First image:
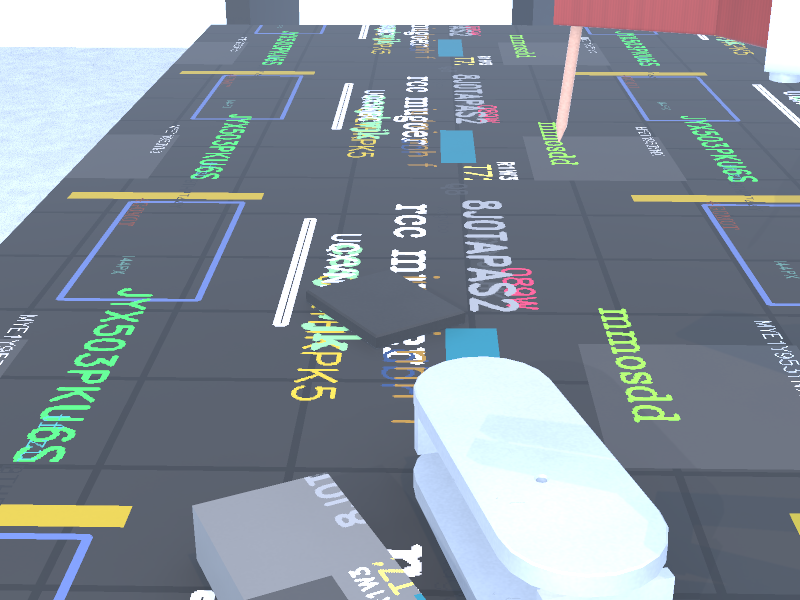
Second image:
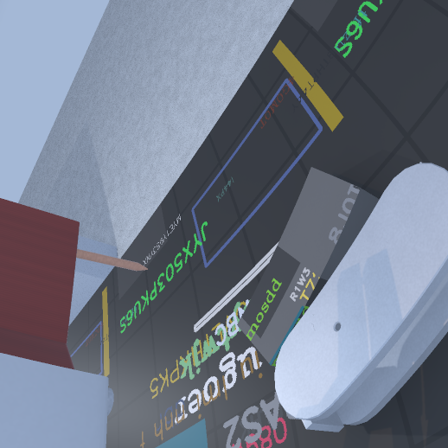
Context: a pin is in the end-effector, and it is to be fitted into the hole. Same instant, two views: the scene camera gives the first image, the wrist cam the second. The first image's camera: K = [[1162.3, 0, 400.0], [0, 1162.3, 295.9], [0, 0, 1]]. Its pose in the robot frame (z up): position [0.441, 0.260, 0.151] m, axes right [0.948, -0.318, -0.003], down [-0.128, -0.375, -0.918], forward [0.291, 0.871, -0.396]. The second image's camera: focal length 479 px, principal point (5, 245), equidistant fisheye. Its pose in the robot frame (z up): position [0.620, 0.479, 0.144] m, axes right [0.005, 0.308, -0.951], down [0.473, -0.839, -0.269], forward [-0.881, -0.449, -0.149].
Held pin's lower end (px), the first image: (558, 141)
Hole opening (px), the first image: (541, 478)
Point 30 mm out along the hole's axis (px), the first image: (548, 340)
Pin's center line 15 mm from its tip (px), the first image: (572, 55)
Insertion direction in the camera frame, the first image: [0.00, 0.92, 0.40]
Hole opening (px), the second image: (337, 326)
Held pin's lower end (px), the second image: (147, 269)
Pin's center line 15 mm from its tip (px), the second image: (89, 256)
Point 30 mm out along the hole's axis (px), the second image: (269, 305)
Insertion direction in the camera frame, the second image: [0.95, 0.27, 0.15]
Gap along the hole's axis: 68.3 mm
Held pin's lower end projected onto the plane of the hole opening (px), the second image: (336, 326)
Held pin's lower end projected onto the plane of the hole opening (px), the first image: (541, 478)
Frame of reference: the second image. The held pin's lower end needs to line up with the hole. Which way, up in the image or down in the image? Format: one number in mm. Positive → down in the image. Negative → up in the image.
0.0
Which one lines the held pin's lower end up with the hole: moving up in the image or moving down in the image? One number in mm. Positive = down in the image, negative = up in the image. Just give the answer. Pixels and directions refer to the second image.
0.0
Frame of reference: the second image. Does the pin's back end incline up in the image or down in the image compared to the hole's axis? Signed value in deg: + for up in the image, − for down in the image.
-3.3
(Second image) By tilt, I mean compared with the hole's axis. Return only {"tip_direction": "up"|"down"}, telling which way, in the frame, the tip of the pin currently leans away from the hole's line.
{"tip_direction": "up"}
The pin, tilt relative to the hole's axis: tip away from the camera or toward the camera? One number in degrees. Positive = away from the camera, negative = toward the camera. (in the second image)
+4.9
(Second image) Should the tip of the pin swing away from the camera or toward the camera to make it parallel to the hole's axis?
Toward
